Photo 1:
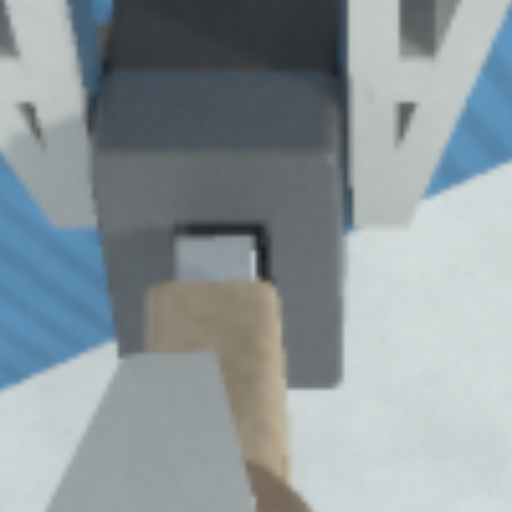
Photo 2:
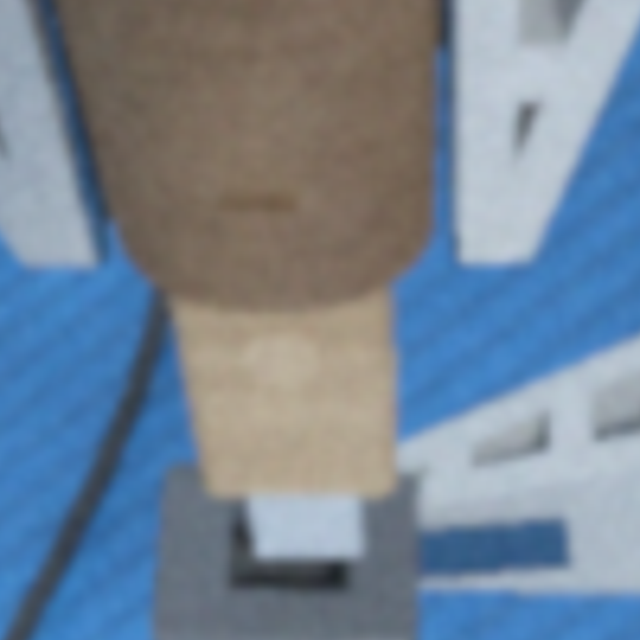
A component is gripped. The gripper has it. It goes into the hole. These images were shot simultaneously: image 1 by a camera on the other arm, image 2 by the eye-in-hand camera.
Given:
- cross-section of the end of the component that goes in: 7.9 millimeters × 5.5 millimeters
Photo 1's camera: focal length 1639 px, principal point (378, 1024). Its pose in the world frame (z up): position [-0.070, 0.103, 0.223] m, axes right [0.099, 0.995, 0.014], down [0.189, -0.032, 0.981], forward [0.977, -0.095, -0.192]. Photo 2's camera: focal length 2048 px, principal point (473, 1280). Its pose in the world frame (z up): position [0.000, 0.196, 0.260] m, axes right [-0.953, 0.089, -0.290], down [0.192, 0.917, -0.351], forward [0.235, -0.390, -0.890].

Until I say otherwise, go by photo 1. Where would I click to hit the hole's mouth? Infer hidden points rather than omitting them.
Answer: (223, 281)
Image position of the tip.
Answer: (221, 281)
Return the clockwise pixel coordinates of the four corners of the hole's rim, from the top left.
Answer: (173, 227), (263, 227), (270, 333), (186, 333)
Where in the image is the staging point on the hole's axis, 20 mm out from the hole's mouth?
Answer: (209, 466)
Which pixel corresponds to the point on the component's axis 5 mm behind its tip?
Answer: (220, 328)
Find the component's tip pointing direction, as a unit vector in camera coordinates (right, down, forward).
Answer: [-0.04, -0.88, 0.46]
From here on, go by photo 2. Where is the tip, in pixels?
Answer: (310, 529)
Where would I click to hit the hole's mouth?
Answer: (287, 551)
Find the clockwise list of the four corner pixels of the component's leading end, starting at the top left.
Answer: (259, 501), (362, 500), (362, 558), (258, 559)
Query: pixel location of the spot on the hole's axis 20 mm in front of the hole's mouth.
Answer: (273, 344)
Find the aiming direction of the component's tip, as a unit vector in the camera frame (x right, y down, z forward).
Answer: [0.00, 0.34, 0.94]
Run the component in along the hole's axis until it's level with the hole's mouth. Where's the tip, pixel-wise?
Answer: (312, 553)
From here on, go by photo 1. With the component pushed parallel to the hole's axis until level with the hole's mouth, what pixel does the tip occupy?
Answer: (222, 259)
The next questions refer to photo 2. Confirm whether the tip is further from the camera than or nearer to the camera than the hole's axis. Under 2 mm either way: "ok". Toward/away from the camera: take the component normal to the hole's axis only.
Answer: ok
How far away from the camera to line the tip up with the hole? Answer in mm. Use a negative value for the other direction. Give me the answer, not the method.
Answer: +0.3
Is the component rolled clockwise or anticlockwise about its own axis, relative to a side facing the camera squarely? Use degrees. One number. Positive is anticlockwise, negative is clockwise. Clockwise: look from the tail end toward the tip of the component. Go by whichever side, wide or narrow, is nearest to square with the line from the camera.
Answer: -6
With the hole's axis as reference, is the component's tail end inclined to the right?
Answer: no
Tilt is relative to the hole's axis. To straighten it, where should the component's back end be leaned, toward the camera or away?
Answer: It should be leaned away from the camera.
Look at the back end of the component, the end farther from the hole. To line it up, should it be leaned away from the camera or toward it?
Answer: Away
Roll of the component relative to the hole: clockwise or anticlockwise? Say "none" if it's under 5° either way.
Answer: none
